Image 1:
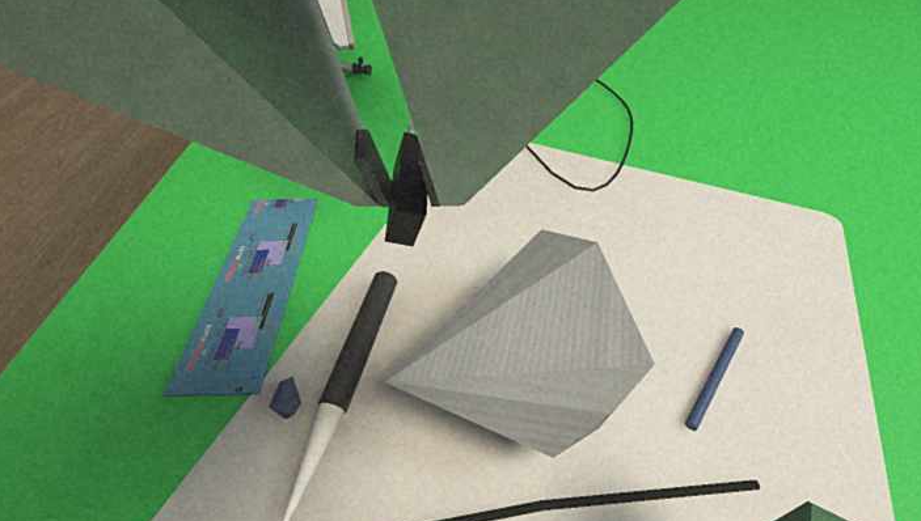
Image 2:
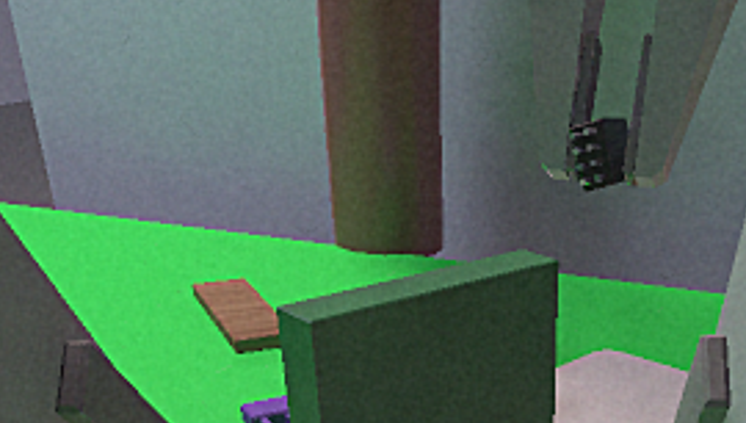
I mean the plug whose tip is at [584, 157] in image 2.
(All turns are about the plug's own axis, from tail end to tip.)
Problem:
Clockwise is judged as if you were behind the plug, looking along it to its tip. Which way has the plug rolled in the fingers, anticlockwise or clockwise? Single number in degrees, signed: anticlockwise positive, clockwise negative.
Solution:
-19

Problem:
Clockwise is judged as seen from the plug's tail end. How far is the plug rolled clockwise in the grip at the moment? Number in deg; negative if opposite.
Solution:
19

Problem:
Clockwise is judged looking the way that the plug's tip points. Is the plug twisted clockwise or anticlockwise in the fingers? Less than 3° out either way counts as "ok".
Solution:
Clockwise
